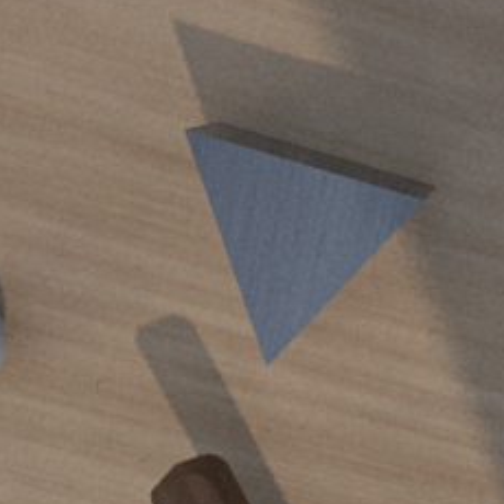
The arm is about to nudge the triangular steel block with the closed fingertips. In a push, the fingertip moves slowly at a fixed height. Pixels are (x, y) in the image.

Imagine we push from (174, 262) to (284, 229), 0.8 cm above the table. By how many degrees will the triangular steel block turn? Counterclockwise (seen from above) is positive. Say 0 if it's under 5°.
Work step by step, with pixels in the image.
In the image, it goes mostly right.
The center of mass is at (304, 227). Projected to the push's height, it's at (309, 223).
The push's line passes through the center of mass.
Pushing right, through the center of mass, slides it with almost no turn.
Answer: 0
